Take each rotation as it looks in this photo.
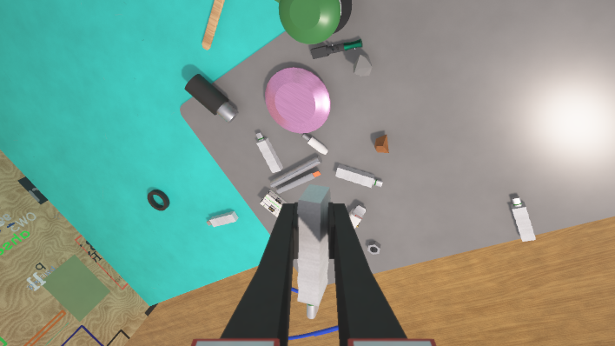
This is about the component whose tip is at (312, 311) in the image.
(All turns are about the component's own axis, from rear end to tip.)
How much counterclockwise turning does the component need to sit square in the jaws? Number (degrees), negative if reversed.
+17
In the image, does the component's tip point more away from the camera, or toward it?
away
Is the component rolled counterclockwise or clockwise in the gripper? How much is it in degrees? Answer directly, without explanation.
17° clockwise
